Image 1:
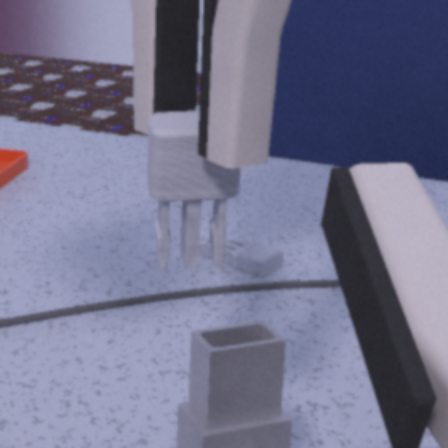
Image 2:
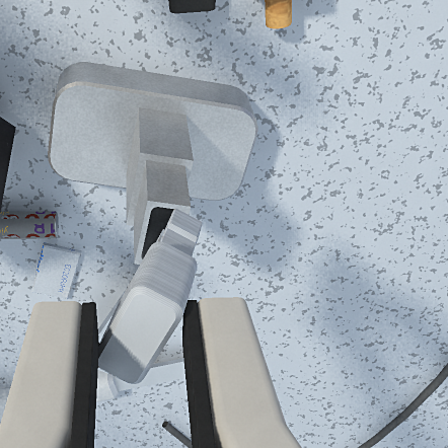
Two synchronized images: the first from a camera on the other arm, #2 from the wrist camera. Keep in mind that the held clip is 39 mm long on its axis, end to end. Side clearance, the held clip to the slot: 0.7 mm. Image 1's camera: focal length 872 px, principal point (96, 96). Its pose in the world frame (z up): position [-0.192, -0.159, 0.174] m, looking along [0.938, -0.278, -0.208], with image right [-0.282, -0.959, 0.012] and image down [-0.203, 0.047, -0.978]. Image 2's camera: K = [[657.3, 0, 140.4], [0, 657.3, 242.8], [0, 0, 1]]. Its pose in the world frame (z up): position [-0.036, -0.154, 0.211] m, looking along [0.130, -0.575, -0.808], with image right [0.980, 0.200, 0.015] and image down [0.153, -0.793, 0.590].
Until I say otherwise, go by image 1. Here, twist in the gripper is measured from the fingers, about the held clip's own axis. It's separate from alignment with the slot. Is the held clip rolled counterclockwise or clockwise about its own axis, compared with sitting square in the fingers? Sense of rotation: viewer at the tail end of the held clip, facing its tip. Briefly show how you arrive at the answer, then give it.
Across its tip, its midline runs from (158, 261) to (219, 258)
Square in the fingers, that would run from (163, 270) to (213, 250)
So it's rolled about 26° clockwise
So: Clockwise
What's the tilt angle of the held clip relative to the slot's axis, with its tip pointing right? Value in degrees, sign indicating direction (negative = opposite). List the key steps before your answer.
Tip at (189, 260)
30 mm back along its center line: (194, 153)
If it were straight, that would be at (193, 139)
The difference has a component of 2.6 px right
At about 4.4 px/mm, that's 2.6 / 4.4 = 0.6 mm
Its tail end leans asin(0.6 / 30) = 1° that way, so its tip points left
So: -1
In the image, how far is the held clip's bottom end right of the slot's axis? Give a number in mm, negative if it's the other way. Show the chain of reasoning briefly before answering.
Tip at (189, 260), slot at (238, 335)
Gap along the axis ≈ 22.3 mm
Pushed straight in, it lands at (185, 345)
Its miss has a component of 51.7 px left
Scale that way ≈ 4.06 px/mm
Offset = 51.7 / 4.06 = 12.7 mm
So: -12.7
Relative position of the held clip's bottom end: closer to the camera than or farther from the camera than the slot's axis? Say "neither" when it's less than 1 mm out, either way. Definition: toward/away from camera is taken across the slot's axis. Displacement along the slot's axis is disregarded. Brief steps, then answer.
Image 1: tip at (189, 260), slot at (238, 335)
Image 2: tip at (174, 240), slot at (161, 236)
Let g be the gap along the axis, d the offset away from image 1's camera, and s the offset to the right in image 1
s ≈ -12.7 mm
In image 1 it looks 16.4 mm out along the axis: 0.89 g + 0.45 d + 0.01 s = 16.4
In image 2 it looks 2.8 mm across the axis (right is positive): 0.76 d - 0.65 s = 2.8
Solving: g = 22.2 mm, d = -7.2 mm
So: Closer
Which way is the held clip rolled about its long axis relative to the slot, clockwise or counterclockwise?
Clockwise
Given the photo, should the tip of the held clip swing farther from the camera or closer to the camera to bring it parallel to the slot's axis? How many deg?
Closer, 16 deg
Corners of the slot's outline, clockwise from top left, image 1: (198, 332), (261, 323), (277, 338), (213, 348)
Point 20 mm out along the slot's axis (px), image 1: (241, 261)
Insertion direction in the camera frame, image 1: [-0.01, 0.98, 0.21]
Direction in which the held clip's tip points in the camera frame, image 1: [0.01, 0.88, 0.47]
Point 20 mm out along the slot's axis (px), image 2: (165, 284)
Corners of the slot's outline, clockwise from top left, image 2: (152, 206), (184, 210), (170, 264), (140, 260)
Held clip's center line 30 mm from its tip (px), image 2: (146, 313)
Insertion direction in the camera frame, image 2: [-0.02, -0.59, 0.81]
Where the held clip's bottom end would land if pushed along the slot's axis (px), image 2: (169, 188)
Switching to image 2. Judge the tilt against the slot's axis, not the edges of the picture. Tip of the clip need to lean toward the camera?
Yes
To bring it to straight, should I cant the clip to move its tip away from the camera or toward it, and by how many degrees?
Tip toward the camera, 10°
